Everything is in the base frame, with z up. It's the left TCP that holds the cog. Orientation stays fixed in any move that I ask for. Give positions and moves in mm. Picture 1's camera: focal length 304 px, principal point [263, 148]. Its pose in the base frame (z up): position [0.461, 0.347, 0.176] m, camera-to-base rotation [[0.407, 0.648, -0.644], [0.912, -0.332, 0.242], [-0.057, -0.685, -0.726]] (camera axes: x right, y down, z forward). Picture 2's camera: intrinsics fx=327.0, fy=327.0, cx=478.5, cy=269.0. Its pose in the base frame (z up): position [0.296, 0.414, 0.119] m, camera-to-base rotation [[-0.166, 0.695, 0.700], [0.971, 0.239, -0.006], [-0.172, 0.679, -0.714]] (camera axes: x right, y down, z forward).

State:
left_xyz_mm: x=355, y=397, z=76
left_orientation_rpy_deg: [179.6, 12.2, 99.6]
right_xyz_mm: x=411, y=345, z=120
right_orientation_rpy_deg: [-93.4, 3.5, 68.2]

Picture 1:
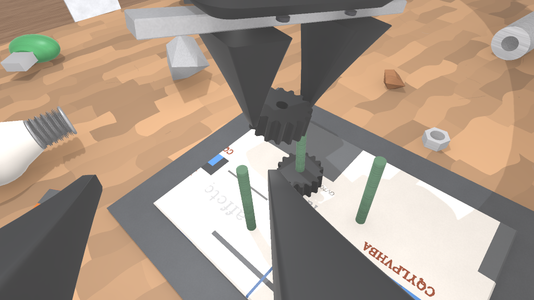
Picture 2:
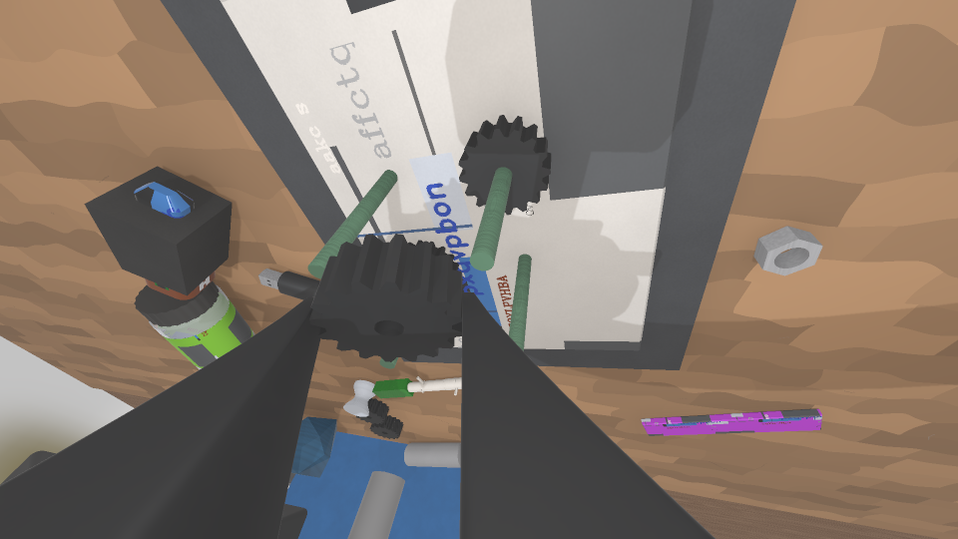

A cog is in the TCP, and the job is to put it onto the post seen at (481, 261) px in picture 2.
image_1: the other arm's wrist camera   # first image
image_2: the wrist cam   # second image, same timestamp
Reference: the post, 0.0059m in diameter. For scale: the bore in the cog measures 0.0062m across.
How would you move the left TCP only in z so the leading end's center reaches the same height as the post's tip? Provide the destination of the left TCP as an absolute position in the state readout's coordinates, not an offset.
x=355, y=397, z=68
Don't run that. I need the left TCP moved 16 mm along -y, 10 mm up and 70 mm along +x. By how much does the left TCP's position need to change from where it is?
x=70, y=-16, z=10
